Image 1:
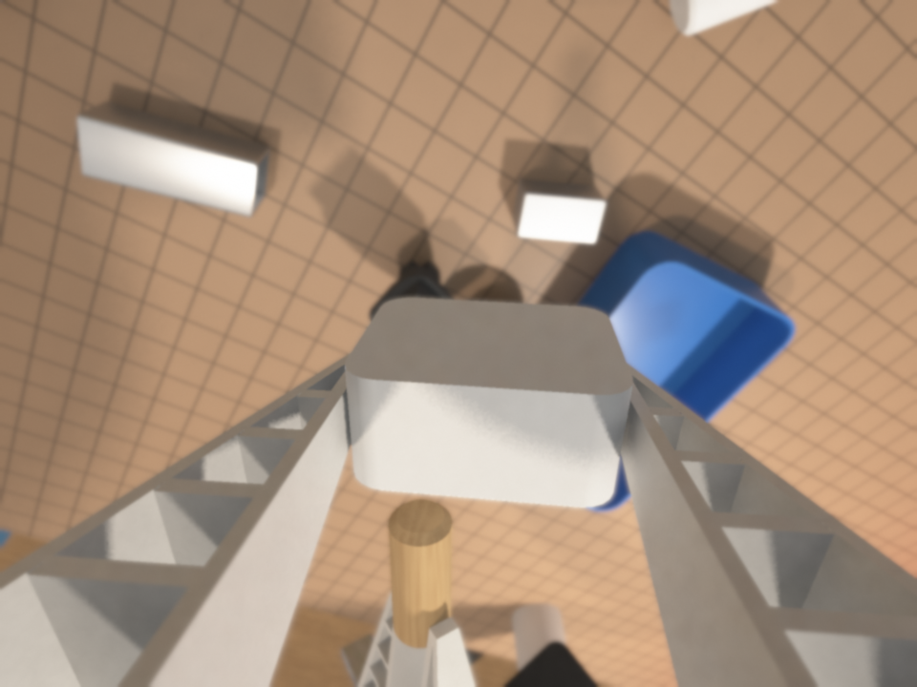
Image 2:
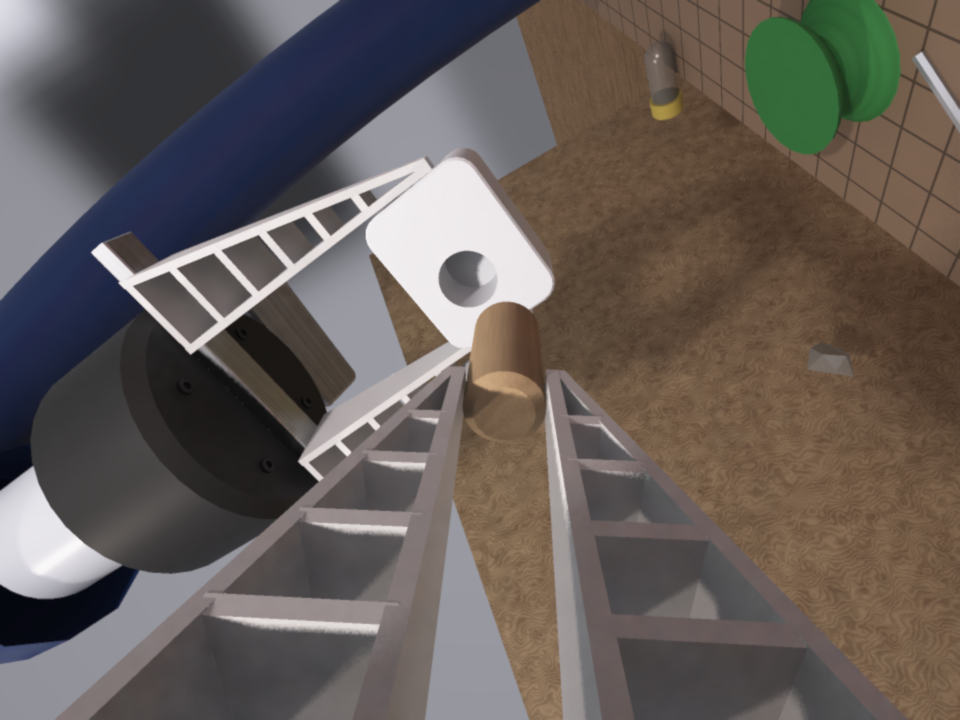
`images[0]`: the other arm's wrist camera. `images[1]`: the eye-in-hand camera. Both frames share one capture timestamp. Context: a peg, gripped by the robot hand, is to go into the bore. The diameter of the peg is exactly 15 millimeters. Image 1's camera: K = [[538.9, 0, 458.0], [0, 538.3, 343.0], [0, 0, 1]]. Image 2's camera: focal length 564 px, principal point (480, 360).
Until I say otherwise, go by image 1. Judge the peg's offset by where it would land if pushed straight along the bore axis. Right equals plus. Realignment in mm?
7.9 mm
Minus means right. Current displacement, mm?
7.9 mm
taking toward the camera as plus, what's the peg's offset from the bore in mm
-8.3 mm
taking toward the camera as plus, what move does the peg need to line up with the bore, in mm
+8.3 mm
